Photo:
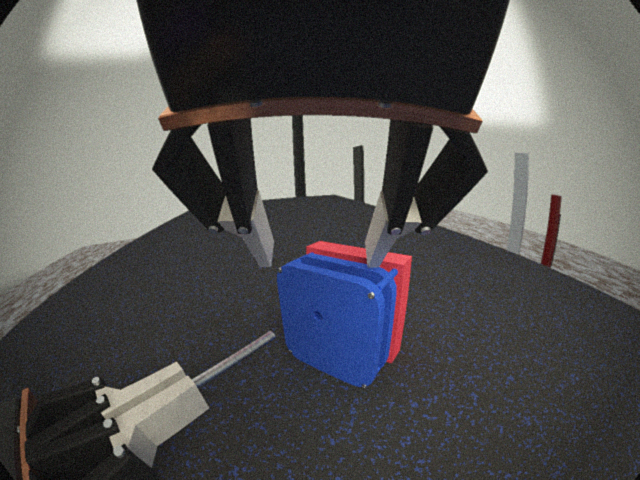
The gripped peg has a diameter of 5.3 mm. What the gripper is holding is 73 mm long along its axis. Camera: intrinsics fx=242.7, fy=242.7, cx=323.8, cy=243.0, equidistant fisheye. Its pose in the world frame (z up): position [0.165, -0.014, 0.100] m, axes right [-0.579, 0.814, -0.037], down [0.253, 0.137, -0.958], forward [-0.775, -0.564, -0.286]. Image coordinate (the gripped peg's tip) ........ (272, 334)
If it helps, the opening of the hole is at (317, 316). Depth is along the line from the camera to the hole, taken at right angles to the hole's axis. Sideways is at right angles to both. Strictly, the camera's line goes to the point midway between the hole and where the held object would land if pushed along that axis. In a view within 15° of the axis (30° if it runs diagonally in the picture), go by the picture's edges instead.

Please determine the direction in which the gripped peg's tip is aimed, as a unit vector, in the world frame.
[-1.00, 0.00, 0.00]
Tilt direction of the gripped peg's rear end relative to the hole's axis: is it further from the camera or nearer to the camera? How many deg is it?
0°
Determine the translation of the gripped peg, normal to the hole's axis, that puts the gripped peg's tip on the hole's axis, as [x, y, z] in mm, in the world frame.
[0.0, 5.4, -4.6]
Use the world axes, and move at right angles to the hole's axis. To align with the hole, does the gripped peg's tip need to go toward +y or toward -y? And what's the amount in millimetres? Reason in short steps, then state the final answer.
Move toward the bottom of the picture ≈ 7.0 mm, along [0.00, 0.71, -0.70]
Move further from the camera ≈ -0.5 mm, along [0.00, -0.70, -0.71]
y: 7.0 × 0.71 + -0.5 × -0.7 = 5.3 mm
Answer: +y, 5.3 mm
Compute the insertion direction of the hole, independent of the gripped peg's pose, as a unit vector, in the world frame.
[-1.00, 0.00, 0.00]
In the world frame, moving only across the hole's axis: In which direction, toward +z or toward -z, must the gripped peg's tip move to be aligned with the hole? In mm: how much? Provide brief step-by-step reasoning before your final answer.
Move toward the bottom of the picture ≈ 7.0 mm, along [0.00, 0.71, -0.70]
Move further from the camera ≈ -0.5 mm, along [0.00, -0.70, -0.71]
z: 7.0 × -0.7 + -0.5 × -0.71 = -4.5 mm
Answer: -z, 4.5 mm
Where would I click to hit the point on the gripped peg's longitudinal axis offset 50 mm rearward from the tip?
(199, 381)
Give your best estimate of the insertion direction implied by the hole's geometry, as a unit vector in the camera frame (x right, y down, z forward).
[0.58, -0.25, 0.77]
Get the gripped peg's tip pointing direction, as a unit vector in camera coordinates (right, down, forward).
[0.58, -0.25, 0.77]
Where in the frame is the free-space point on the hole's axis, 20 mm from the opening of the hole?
(298, 331)
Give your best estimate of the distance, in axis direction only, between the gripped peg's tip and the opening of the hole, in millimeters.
36.2 mm
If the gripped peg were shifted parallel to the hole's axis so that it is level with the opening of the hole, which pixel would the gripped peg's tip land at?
(311, 308)
